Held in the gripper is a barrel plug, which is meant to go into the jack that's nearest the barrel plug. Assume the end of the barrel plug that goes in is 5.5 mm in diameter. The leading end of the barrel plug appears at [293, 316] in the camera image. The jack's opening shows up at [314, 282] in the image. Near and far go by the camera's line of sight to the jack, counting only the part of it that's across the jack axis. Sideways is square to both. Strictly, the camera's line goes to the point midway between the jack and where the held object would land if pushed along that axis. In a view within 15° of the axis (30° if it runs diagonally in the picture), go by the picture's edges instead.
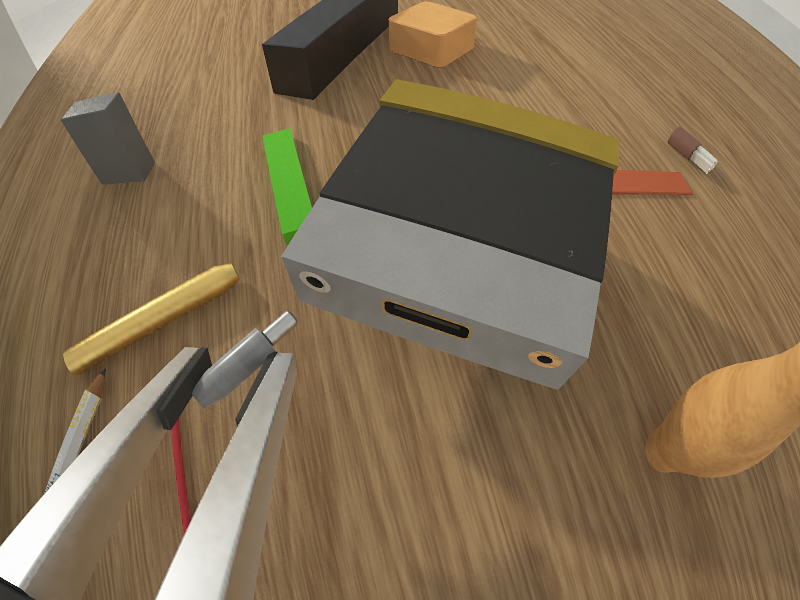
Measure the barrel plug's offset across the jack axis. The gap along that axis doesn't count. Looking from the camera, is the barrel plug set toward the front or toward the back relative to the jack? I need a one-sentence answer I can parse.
It is set toward the back.
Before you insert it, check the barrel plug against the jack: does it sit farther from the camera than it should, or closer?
Farther
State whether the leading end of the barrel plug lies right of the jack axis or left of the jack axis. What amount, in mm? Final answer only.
Left, 1 mm
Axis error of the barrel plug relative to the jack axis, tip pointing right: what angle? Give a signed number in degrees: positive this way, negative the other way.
20
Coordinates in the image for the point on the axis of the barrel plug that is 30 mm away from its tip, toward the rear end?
[216, 383]
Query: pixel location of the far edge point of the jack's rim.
[312, 285]
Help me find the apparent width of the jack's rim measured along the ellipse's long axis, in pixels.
19 px
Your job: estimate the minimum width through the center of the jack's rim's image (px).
8 px
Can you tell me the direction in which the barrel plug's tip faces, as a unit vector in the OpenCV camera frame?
[0.68, -0.63, 0.37]
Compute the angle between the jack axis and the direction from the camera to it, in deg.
66°
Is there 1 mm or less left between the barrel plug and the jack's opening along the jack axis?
No
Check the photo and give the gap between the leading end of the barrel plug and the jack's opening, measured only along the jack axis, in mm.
12 mm
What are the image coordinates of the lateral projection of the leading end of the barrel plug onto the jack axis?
[296, 314]
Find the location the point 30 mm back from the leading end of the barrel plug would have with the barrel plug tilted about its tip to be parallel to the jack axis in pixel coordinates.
[245, 406]
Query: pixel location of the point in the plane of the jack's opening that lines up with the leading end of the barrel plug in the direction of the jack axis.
[311, 284]
